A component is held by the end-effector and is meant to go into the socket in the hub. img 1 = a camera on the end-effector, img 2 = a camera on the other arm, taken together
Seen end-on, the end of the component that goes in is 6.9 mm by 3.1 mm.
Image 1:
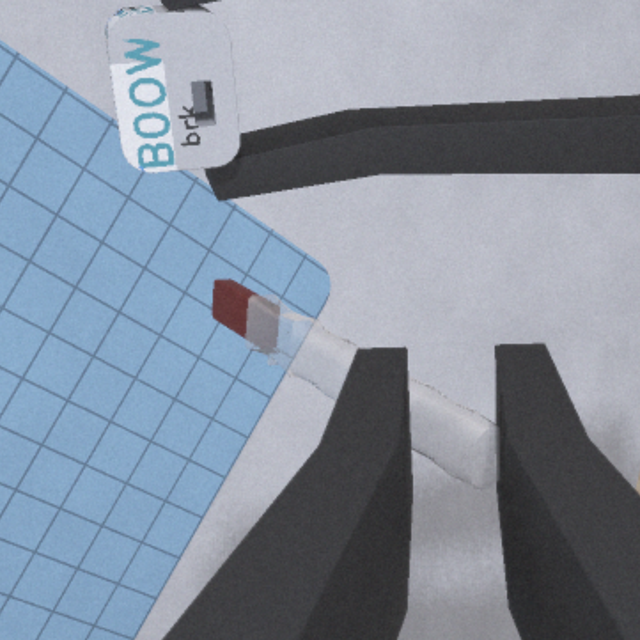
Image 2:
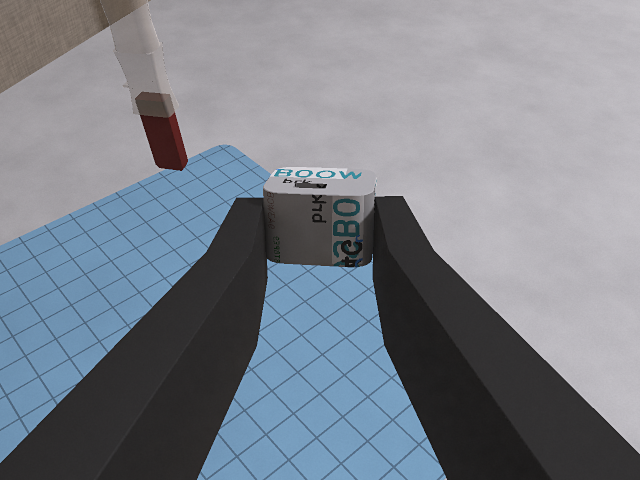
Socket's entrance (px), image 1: (203, 103)
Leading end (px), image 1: (219, 297)
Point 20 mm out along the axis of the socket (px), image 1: (216, 124)
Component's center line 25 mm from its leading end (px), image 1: (293, 341)
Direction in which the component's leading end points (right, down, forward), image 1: [-0.58, -0.35, 0.73]
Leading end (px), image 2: (172, 165)
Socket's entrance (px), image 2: (310, 185)
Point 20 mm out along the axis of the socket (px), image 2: (308, 92)
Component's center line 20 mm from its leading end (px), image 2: (149, 86)
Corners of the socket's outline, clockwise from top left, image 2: (295, 182), (327, 183), (325, 188), (292, 187)
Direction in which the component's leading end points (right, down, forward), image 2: [0.09, 0.73, 0.68]
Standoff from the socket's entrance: 3.1 mm
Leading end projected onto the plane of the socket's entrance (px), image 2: (174, 179)
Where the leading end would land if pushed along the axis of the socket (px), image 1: (217, 291)
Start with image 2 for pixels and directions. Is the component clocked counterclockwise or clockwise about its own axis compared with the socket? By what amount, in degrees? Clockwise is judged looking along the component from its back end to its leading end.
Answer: 10° clockwise
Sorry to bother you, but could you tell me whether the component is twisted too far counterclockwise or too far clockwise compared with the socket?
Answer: Clockwise
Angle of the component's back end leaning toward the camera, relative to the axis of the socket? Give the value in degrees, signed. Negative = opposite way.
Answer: 19
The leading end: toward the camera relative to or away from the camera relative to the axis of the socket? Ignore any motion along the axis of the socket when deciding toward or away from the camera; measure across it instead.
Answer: Away
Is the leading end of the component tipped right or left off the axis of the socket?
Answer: Right
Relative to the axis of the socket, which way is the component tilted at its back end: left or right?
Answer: Left
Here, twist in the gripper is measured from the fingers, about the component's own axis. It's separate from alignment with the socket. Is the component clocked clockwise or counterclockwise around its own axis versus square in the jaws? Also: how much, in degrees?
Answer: 11° clockwise
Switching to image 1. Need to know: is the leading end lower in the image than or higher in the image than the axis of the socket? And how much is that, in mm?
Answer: 31.2 mm lower
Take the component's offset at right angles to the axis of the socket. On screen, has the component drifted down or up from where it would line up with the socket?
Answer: Down
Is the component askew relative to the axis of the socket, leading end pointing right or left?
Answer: Left
